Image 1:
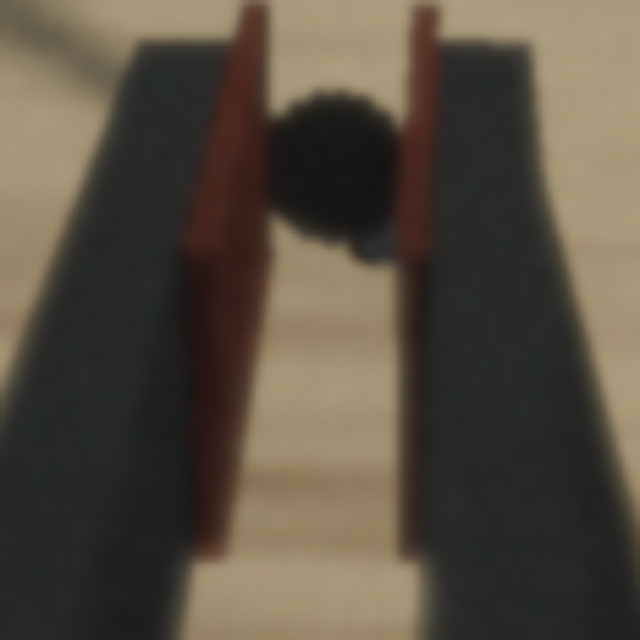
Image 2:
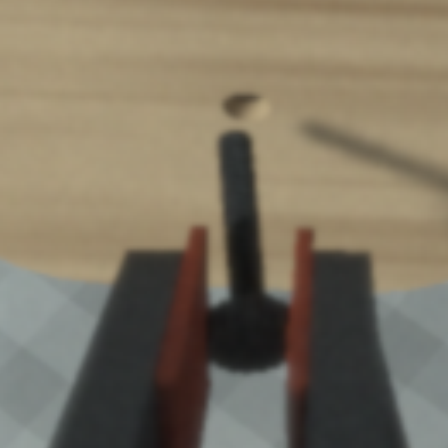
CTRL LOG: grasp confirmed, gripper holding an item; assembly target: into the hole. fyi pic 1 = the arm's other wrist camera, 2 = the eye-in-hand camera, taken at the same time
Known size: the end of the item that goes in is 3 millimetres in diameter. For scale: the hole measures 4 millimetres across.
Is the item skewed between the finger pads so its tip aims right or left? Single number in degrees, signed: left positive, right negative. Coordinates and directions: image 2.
6
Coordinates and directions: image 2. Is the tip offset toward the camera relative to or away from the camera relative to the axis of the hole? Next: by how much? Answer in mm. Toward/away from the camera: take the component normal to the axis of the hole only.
1.3 mm toward
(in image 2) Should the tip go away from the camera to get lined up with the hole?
yes
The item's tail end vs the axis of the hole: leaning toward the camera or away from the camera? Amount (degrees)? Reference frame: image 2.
6 deg toward
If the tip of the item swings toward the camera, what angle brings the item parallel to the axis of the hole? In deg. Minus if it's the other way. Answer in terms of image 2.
6
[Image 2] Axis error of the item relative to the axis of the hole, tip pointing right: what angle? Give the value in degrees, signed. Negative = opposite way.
-7
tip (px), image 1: (388, 238)
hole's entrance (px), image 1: (377, 233)
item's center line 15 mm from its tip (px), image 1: (348, 184)
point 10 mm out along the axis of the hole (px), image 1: (377, 183)
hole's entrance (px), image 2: (245, 107)
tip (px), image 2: (234, 139)
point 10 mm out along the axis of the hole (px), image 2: (238, 208)
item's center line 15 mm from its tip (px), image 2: (247, 290)
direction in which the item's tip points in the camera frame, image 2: [-0.11, -0.81, 0.58]
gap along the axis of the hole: 4.3 mm
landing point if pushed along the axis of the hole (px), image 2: (238, 97)
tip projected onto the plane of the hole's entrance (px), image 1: (387, 258)
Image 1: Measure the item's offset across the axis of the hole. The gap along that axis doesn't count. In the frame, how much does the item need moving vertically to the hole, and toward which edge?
1.4 mm, toward the top edge
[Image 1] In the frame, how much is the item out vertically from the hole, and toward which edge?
1.4 mm, toward the bottom edge
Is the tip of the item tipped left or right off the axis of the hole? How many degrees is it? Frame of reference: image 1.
8 deg right
